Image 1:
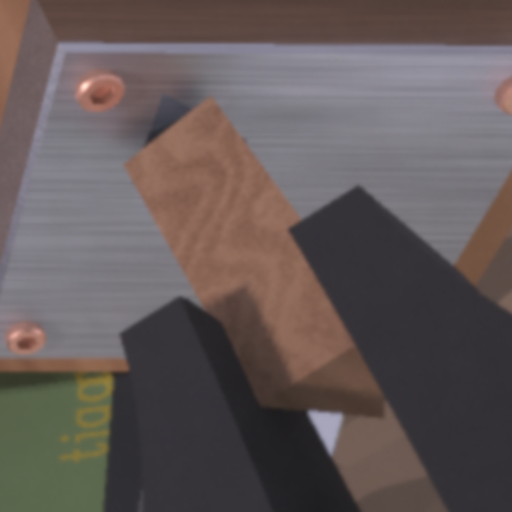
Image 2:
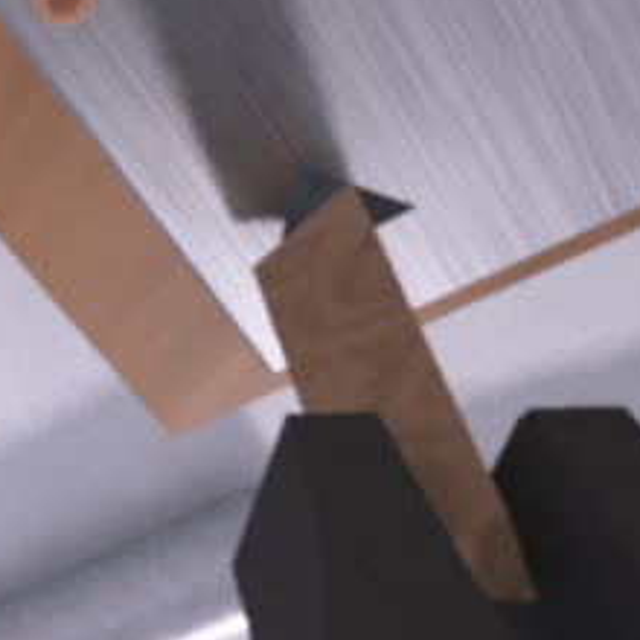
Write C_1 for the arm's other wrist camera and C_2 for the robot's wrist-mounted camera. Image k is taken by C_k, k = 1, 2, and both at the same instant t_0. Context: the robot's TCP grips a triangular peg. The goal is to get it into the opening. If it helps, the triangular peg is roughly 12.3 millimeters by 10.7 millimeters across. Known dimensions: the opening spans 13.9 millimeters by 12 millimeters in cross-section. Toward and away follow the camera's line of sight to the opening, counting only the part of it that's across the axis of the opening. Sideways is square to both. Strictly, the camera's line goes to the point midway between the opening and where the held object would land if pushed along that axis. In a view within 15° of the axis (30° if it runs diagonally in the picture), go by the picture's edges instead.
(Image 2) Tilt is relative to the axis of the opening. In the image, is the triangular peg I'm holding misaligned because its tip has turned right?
Yes
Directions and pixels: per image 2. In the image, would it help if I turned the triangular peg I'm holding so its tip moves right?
No
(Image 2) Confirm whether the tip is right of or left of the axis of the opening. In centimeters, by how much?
left, 0.09 cm
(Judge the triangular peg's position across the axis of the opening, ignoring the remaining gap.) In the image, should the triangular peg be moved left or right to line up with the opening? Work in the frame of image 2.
Right
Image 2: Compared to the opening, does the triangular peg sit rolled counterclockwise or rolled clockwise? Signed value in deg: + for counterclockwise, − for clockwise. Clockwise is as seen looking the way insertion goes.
-38
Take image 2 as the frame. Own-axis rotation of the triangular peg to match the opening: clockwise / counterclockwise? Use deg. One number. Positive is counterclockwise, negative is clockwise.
38
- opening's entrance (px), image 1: (180, 140)
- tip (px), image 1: (185, 146)
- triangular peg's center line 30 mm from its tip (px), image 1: (305, 331)
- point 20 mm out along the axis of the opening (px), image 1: (249, 259)
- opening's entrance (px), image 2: (328, 216)
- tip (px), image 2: (329, 240)
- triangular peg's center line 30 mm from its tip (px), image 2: (438, 497)
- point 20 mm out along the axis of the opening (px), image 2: (408, 367)
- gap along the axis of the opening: 0.23 cm
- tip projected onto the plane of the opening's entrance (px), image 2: (321, 225)
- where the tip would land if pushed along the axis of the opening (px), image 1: (178, 134)
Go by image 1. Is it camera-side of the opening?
Yes.
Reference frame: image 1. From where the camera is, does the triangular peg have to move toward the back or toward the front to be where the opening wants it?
back
